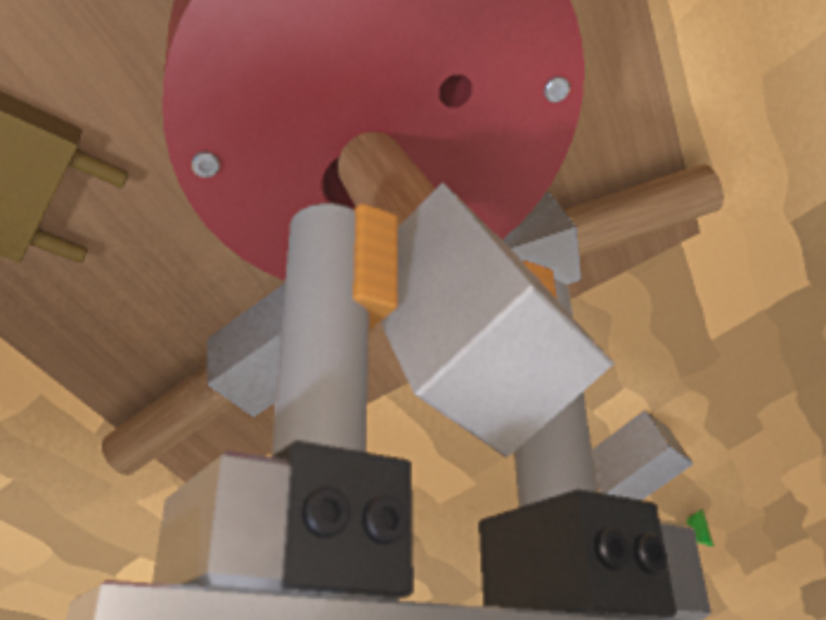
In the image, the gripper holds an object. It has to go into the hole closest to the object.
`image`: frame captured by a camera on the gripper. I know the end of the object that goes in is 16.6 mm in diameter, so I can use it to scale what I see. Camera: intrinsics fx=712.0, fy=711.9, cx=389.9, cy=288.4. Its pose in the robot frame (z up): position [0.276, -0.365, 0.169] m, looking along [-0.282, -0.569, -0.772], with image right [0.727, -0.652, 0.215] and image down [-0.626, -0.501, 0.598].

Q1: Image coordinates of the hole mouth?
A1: (356, 183)

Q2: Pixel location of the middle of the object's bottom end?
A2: (371, 164)

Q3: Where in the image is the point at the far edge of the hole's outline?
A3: (367, 210)

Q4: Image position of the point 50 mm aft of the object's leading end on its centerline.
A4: (435, 257)

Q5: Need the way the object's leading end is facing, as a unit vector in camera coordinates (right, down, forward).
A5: [-0.26, -0.50, 0.83]

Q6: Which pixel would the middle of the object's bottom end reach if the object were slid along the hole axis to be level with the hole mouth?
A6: (369, 161)

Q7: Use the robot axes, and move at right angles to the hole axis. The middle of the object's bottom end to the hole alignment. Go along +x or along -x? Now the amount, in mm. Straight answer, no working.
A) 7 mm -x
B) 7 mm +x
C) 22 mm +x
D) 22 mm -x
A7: A

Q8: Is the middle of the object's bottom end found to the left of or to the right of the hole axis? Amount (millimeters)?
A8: Right, 5 mm

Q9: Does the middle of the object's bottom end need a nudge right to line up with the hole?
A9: No

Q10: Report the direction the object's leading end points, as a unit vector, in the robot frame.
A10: [-0.11, -0.05, -0.99]

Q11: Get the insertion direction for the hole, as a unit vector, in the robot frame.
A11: [0.00, 0.00, -1.00]

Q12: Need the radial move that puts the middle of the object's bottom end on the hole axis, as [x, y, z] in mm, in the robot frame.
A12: [-6.6, -2.1, 0.0]

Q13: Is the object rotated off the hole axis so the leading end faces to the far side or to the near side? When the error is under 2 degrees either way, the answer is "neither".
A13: Far side

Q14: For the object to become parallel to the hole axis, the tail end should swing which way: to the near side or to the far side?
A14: Far side

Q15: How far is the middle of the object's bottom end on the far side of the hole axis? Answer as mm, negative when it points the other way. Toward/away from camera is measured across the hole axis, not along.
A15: -5

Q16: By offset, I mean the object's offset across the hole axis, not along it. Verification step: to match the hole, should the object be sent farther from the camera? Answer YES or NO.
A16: YES

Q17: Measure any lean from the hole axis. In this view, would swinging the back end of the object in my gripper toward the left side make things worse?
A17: No

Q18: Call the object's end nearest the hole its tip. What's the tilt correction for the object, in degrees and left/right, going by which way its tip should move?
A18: 4.8° right
